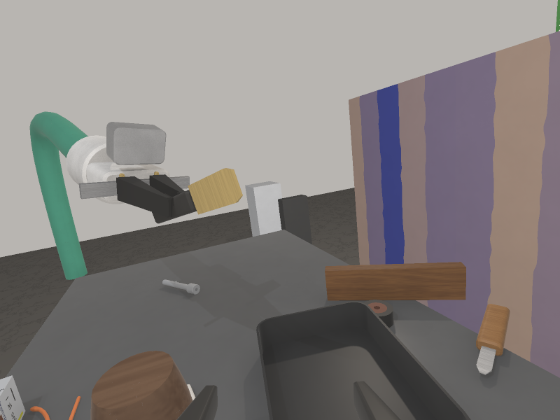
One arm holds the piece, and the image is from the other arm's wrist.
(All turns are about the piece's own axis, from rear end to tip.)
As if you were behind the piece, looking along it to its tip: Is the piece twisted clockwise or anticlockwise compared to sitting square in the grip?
Clockwise
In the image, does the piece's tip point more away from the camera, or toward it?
Toward
